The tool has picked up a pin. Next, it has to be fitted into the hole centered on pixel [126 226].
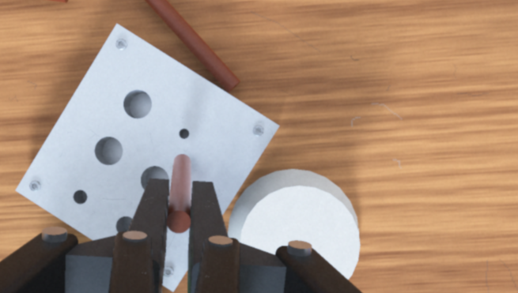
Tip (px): (182, 162)
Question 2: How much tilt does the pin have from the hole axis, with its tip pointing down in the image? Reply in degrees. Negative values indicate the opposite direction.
-13.1
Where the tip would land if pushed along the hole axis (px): (184, 162)
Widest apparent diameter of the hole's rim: 20 px
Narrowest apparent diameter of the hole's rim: 20 px
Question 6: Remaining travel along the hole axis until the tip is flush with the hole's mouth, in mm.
Unclear when looking along the axis: about 0 to 13 mm. A look from the side would settle it.
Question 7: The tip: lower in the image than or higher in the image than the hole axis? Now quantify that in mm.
Higher, 23 mm
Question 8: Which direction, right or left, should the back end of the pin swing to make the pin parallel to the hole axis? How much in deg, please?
Left, 4.5 degrees
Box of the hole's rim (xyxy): [115, 216, 136, 236]
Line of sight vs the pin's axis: 13.7 degrees
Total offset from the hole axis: 32 mm
